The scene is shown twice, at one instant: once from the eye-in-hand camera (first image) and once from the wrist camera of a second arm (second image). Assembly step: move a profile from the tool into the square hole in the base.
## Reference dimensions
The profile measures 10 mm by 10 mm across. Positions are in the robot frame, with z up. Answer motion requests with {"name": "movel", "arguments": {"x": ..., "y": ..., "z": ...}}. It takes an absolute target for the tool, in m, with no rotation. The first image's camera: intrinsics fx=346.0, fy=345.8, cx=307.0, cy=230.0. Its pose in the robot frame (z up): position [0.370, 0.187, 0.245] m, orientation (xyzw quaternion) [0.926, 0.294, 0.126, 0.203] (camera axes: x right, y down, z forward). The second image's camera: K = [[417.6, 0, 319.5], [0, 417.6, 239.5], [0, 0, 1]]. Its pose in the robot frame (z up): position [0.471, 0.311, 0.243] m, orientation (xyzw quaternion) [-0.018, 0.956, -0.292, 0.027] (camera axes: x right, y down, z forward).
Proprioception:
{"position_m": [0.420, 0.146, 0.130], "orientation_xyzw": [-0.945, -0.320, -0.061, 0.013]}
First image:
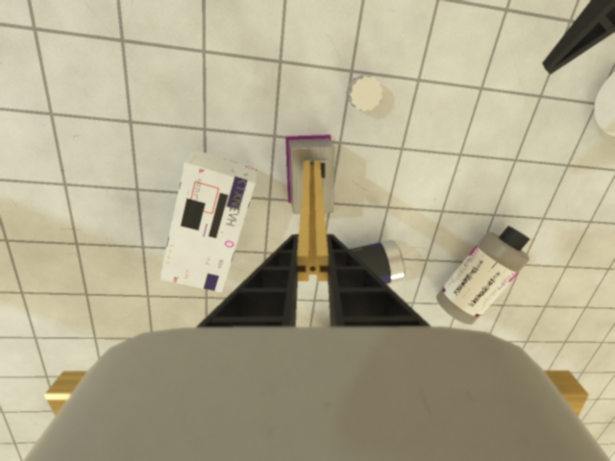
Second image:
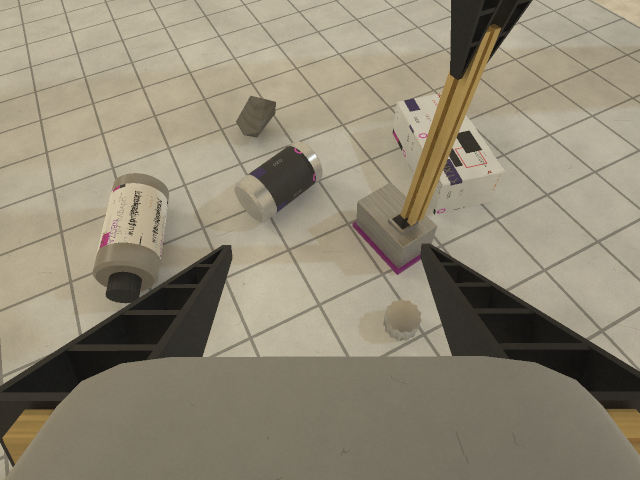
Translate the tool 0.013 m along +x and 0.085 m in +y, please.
{"name": "movel", "arguments": {"x": 0.433, "y": 0.231, "z": 0.130}}
